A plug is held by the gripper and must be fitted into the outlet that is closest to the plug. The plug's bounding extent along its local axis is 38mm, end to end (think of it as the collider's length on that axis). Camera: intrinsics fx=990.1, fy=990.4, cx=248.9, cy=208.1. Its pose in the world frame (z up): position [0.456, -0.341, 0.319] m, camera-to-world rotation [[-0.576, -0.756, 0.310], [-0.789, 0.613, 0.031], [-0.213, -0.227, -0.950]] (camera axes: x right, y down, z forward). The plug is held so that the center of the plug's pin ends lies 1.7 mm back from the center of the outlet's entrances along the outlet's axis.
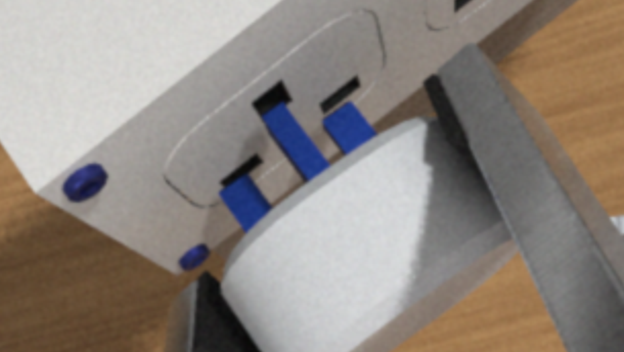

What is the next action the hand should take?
Roll the plug 4 degrees counterclockwise, as seen from its rear end. Shift the plug 1.8 mm right. Then guide it straight in.
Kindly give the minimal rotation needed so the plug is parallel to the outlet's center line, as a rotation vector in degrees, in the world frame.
[0, 2, 2]
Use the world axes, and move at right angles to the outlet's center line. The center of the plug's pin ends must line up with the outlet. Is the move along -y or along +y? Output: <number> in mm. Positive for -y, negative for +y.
1.8
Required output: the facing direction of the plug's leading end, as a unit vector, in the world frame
[1.00, -0.03, 0.03]
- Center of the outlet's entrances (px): (281, 116)
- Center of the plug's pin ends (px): (278, 131)
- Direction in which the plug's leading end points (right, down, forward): [-0.56, -0.78, 0.28]
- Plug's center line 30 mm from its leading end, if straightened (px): (390, 270)
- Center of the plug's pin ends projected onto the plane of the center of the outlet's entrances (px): (272, 123)
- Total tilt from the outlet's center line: 2 degrees
